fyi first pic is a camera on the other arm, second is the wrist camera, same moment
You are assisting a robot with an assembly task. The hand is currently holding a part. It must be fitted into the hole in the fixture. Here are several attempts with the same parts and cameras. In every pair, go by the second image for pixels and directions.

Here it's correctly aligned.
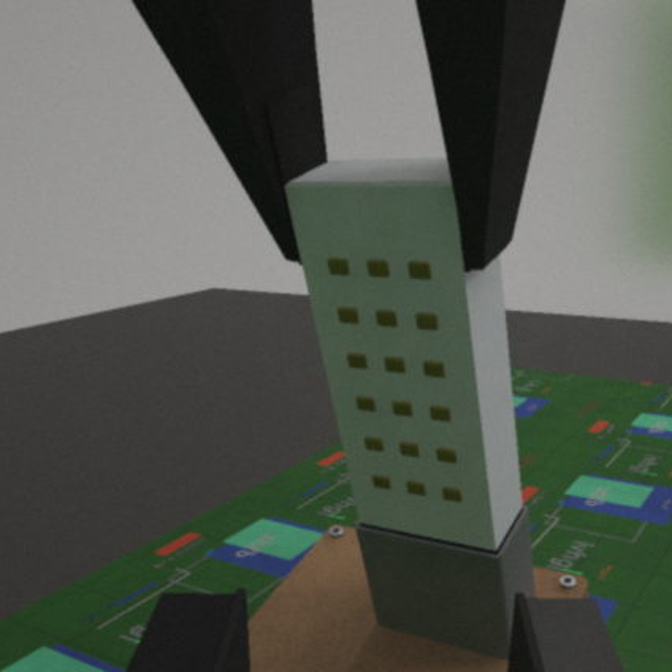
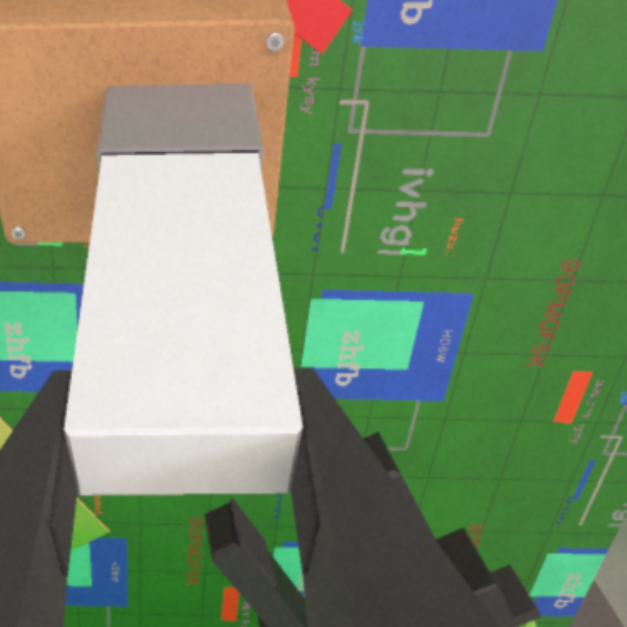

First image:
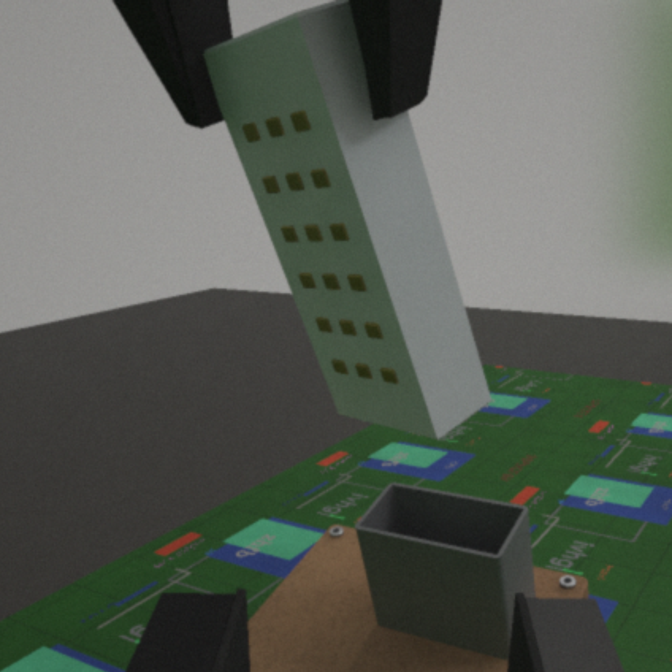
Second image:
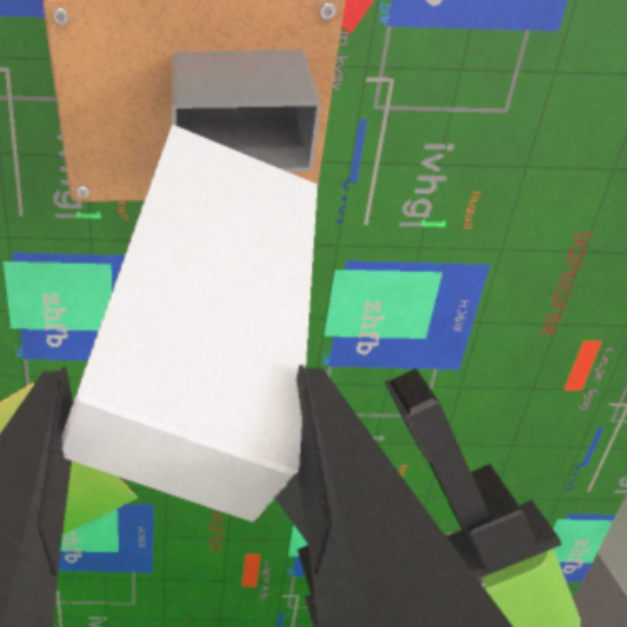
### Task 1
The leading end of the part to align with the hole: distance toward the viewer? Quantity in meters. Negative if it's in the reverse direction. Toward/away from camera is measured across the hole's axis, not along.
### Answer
-0.0047
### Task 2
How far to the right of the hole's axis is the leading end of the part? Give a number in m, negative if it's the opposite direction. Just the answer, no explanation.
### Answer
-0.0051
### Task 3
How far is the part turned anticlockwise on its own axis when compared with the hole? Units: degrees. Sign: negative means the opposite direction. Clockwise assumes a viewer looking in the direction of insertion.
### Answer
-20.0
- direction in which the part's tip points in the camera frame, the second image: [0.17, -0.73, 0.66]
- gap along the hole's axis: 0.0319 m
